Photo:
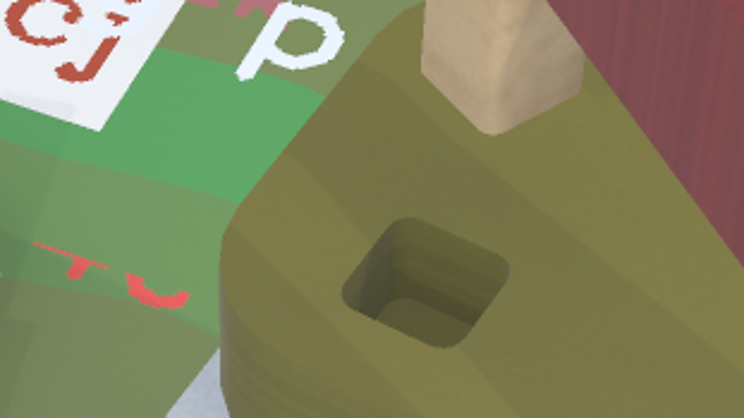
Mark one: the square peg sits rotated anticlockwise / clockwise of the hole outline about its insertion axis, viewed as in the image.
clockwise
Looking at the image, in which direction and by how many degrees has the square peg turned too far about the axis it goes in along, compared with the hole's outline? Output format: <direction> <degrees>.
clockwise 24
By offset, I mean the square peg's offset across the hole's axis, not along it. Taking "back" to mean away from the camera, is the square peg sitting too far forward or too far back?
too far back
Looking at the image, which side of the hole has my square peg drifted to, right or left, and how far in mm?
Right, 5.0 mm
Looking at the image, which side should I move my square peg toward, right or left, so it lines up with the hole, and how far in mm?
Left, 5.0 mm
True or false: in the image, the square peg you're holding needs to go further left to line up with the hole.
True
